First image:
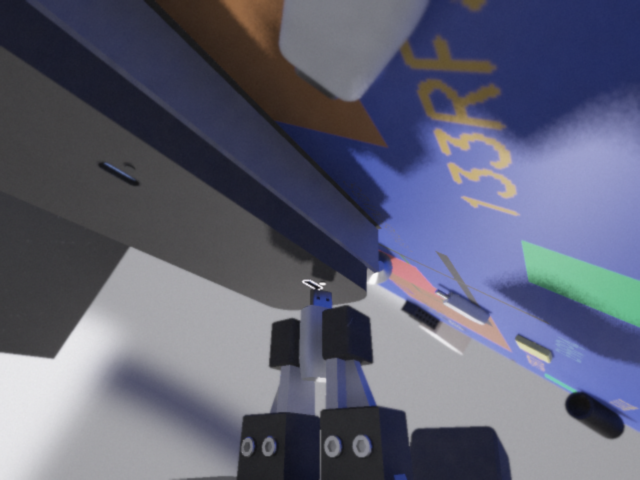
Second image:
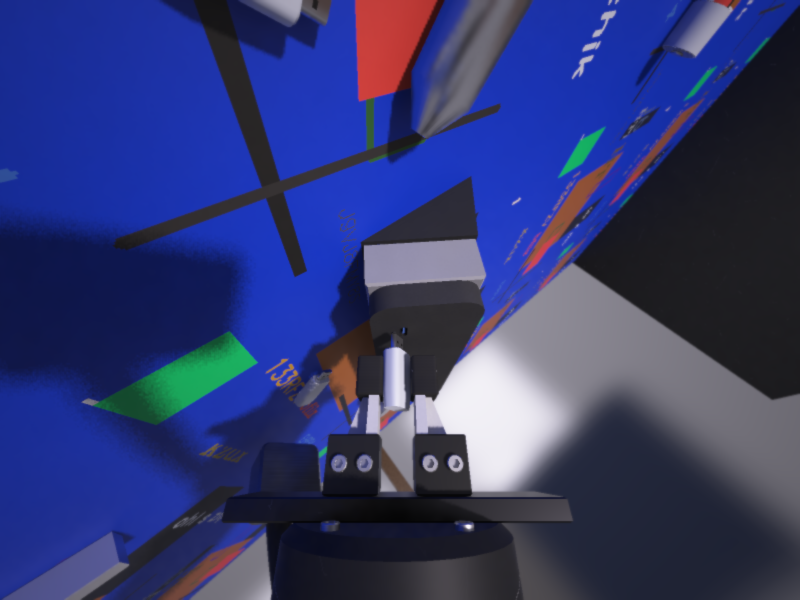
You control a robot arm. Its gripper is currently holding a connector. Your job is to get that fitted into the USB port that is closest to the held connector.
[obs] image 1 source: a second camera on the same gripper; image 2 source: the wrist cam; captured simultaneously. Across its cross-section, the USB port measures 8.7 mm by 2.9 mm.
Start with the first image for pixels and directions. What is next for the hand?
Swing the connector's rear end 3.7 degrees left and 2.8 degrees farther from the camera, pivoting on its tip. Turn it 27.1 degrees clockwise, as seen from its rear end. Shift the connector 3 mm left and 1 mm farther from the camera. Then slide it straight in.
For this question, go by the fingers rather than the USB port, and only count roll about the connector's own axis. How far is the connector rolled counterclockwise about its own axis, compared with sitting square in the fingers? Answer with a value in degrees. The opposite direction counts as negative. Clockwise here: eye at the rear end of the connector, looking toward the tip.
27.1
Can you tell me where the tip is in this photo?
[321, 291]
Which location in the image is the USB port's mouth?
[312, 284]
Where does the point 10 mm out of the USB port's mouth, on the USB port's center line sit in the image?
[310, 312]
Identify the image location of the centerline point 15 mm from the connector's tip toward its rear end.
[321, 334]
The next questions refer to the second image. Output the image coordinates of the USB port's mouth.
[403, 331]
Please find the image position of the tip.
[397, 336]
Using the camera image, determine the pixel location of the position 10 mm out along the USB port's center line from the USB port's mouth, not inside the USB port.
[406, 353]
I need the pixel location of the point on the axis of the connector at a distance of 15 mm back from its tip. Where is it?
[397, 371]
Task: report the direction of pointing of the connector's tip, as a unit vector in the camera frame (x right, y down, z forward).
[0.00, -0.86, 0.52]
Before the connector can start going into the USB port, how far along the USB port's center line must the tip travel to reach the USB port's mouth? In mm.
3 mm
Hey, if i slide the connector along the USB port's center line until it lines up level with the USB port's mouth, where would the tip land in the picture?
[396, 331]
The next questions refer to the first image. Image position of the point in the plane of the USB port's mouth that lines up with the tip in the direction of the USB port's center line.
[321, 284]
